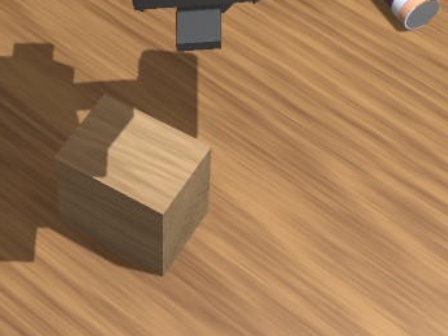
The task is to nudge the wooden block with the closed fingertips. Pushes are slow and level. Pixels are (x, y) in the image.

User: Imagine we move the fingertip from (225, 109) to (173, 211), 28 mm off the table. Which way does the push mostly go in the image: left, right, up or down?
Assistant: down

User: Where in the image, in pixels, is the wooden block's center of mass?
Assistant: (133, 185)

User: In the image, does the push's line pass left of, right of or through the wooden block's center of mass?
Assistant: Right of it

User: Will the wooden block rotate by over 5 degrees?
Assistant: Yes
